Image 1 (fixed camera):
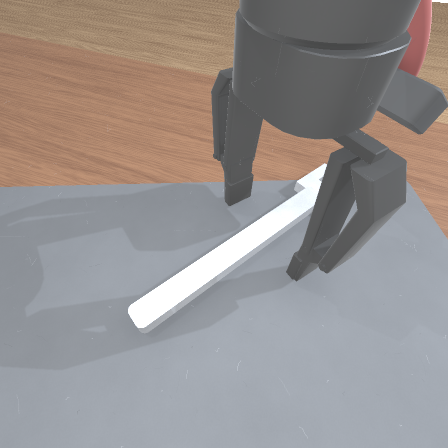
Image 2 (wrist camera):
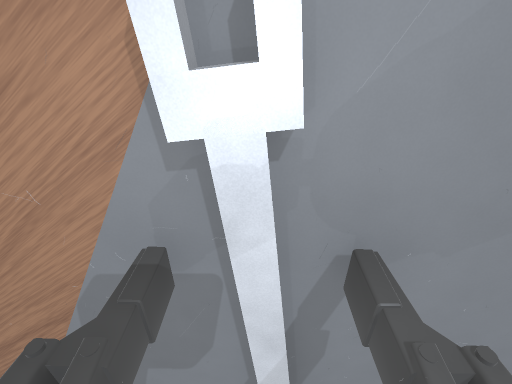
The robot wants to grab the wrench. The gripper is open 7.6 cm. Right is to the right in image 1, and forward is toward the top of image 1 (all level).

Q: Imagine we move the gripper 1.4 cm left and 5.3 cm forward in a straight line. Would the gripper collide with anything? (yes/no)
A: yes
